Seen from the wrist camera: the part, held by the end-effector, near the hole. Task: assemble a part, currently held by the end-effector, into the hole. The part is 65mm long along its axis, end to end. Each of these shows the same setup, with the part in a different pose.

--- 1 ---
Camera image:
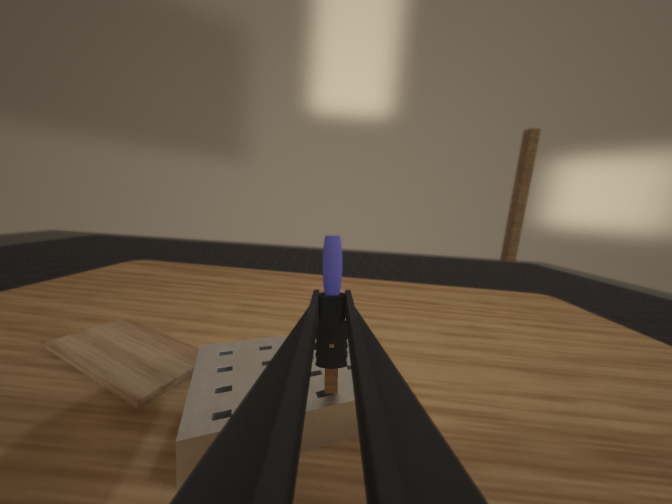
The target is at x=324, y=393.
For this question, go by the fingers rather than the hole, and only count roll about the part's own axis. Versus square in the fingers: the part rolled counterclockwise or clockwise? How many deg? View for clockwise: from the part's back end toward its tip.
0°
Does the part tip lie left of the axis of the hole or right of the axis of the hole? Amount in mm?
2.8 mm right

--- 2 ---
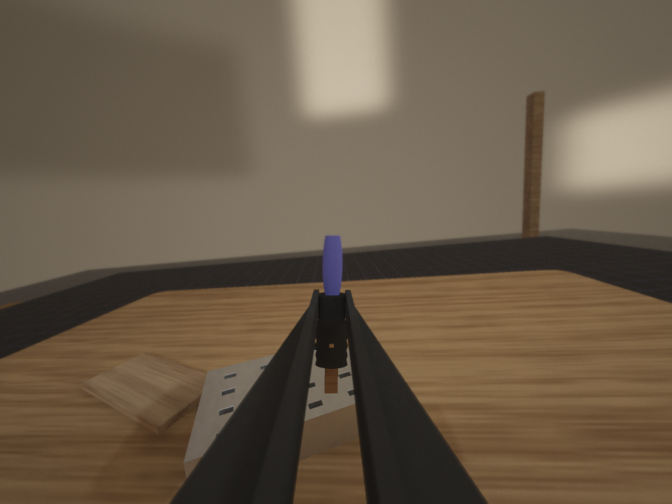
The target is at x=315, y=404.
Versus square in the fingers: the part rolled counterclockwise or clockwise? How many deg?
0°
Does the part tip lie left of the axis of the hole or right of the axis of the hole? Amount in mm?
7.4 mm right

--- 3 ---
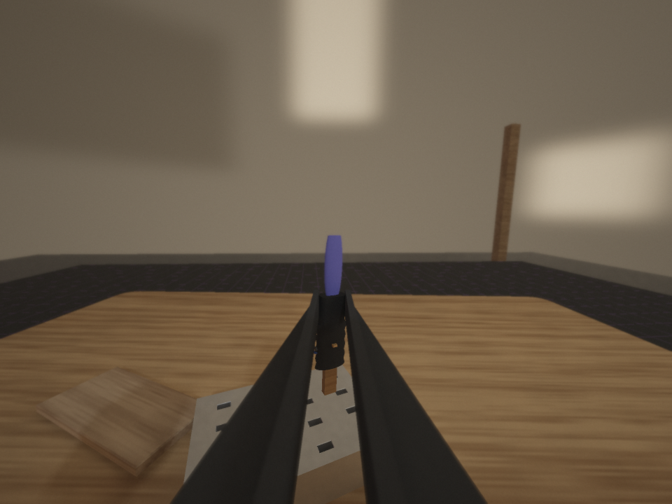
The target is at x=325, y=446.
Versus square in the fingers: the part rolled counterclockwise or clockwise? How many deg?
27° counterclockwise
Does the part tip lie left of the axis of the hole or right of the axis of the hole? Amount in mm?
1.2 mm right

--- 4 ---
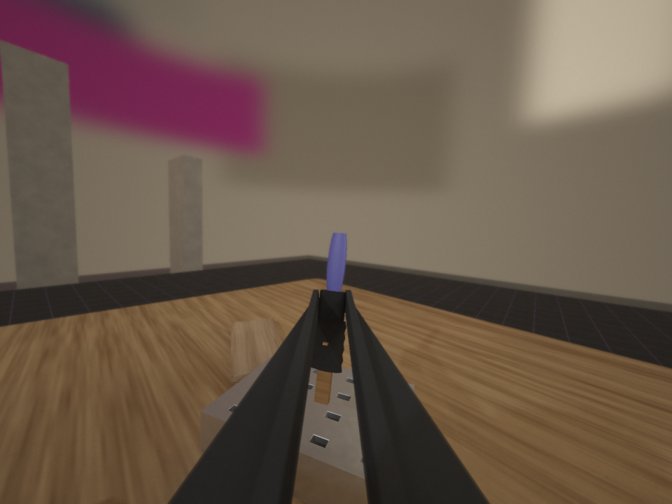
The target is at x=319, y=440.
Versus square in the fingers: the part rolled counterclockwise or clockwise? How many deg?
17° clockwise
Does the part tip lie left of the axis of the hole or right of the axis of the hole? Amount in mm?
0.6 mm right
